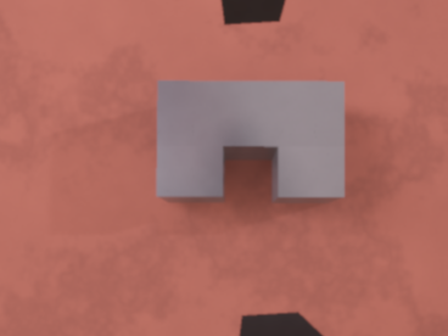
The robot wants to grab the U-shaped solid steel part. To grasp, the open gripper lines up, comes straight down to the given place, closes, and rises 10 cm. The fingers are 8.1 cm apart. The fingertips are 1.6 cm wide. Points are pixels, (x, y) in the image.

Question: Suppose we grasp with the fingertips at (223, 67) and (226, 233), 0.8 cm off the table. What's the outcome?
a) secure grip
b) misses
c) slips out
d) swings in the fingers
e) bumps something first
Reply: a
